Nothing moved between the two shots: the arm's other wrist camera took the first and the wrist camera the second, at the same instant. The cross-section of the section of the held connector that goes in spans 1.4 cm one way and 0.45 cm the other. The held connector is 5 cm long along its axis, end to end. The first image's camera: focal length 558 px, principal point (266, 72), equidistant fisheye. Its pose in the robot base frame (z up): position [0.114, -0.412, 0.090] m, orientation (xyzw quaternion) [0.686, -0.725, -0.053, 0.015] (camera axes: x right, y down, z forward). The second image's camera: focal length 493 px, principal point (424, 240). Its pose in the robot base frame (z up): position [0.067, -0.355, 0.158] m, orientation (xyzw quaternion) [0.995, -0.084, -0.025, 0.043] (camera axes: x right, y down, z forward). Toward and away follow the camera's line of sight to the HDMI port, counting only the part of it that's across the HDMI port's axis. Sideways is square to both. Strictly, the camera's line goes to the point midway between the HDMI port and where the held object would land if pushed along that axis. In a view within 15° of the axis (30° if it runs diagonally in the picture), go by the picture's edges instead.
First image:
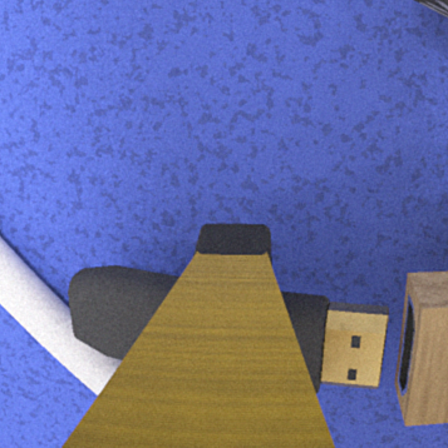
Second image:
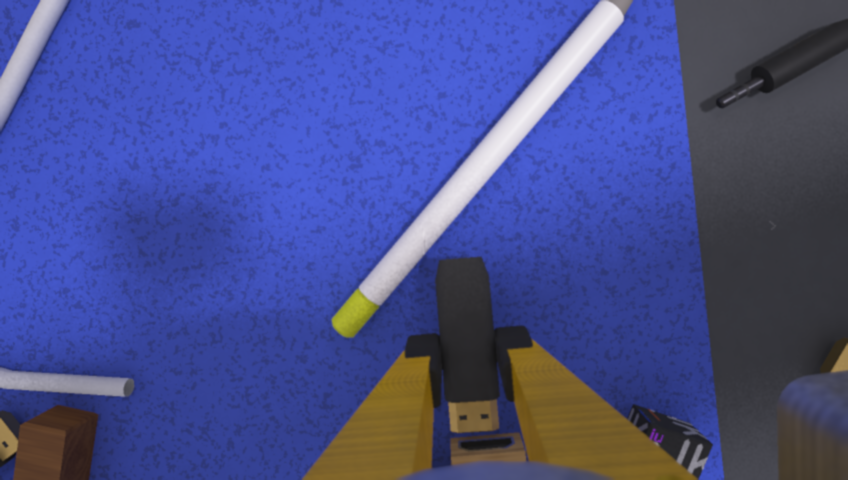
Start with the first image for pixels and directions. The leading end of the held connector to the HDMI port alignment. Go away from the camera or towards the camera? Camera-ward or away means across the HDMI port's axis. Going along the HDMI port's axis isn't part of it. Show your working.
The first image: tip at (383, 352), HDMI port at (407, 350)
The second image: tip at (475, 430), HDMI port at (486, 444)
Let g be the gap along the axis, d the offset away from the first image's camera, and s the offset downward in the first image
s ≈ 0.1 mm
In the first image it looks 3.5 mm out along the axis: 0.98 g + 0.2 d = 3.5
In the second image it looks -2.8 mm across the axis (right is positive): -0.59 d - 0.81 s = -2.8
Solving: g = 2.6 mm, d = 4.6 mm
=> Towards

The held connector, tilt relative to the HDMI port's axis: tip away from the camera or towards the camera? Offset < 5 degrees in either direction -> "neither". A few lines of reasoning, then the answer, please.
If it were straight, the held connector would be seen about 81° from end-on
It's seen about 88° from end-on
Its rear end leans 88 - 81 = 7° away from the camera, so its tip points towards the camera
=> Towards

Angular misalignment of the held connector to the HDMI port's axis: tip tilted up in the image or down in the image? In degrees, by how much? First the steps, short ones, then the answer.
Tip at (383, 352)
30 mm back along its center line: (190, 327)
If it were straight, that would be at (182, 348)
The difference has a component of 21.4 px up in the image
At about 6.26 px/mm, that's 21.4 / 6.26 = 3.4 mm
Its rear end leans asin(3.4 / 30) = 7° that way, so its tip points down in the image
=> Down, 7 degrees
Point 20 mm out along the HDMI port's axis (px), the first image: (265, 351)
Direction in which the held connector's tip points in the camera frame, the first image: [0.97, 0.05, -0.22]
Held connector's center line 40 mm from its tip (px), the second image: (463, 291)
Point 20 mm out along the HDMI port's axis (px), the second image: (479, 375)
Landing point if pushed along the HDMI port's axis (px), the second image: (475, 438)
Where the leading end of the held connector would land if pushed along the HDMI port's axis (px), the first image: (400, 351)

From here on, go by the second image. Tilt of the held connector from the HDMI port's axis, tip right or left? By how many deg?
Left, 1 degree
